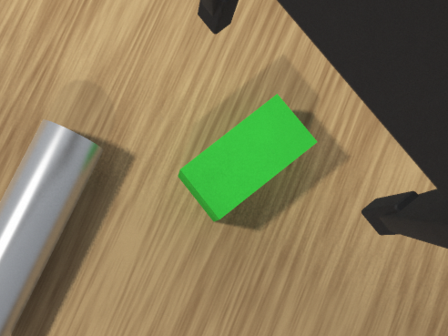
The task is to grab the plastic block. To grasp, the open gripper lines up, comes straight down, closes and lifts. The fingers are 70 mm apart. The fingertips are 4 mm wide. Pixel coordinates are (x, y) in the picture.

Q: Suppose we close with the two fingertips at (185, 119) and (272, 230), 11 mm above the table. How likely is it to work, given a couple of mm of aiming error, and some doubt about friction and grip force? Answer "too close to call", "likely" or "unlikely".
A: likely
